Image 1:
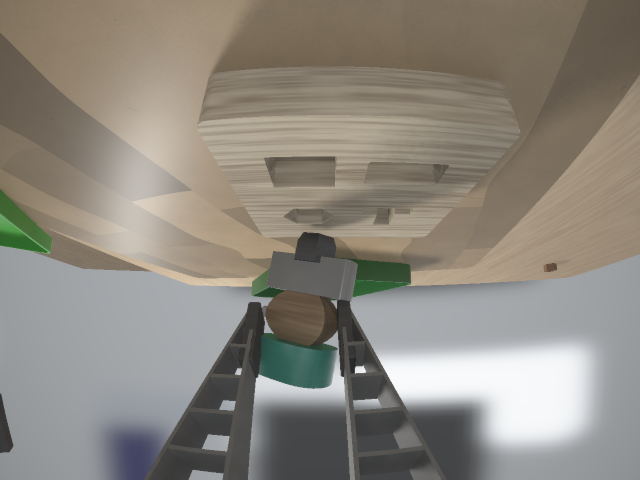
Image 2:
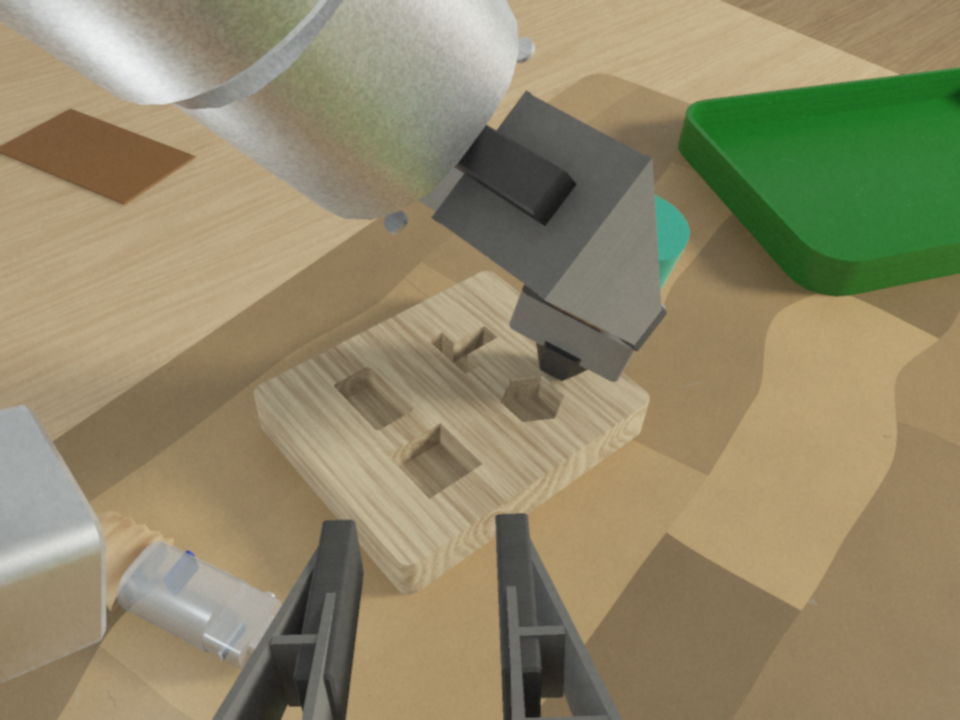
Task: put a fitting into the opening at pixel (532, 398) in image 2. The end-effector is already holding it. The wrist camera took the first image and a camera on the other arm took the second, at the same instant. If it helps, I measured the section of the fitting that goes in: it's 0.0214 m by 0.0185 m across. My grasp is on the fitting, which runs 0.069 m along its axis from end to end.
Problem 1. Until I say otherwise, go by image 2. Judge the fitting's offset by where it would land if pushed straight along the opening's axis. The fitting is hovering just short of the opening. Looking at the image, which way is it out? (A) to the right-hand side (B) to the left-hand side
A
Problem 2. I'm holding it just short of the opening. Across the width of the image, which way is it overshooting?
To the right.
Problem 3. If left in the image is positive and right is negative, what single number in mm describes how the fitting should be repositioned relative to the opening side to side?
+7.4 mm
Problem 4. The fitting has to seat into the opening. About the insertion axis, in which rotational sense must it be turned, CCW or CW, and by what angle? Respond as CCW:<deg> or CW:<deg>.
CW:24
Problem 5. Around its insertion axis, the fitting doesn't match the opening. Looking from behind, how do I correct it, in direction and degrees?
Clockwise by 24°
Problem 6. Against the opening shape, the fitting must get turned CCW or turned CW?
CW
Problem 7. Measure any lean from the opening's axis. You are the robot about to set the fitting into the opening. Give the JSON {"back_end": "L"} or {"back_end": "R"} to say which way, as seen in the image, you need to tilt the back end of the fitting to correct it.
{"back_end": "L"}
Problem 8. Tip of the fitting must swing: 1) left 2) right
2
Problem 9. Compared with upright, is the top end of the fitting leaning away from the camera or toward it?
toward
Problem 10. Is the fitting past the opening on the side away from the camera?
Yes
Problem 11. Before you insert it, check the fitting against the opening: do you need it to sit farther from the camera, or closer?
Closer
